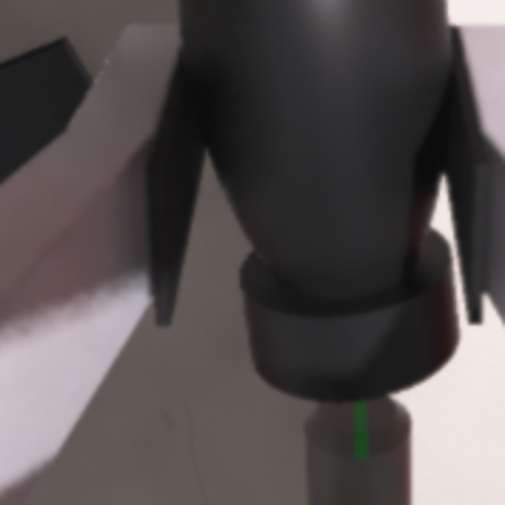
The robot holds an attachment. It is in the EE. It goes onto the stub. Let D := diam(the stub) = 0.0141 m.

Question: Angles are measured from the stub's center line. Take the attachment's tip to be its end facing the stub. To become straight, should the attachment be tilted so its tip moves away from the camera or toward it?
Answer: It should be tilted so its tip moves away from the camera.
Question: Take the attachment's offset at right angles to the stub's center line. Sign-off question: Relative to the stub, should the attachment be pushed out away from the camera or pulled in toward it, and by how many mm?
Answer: Out away from the camera, 2.9 mm
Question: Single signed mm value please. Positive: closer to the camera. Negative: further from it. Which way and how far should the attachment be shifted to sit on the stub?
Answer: -2.9
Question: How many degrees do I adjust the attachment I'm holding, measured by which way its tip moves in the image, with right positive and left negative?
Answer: -5.3°
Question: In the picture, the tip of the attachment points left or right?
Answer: right
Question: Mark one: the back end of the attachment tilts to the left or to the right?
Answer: left
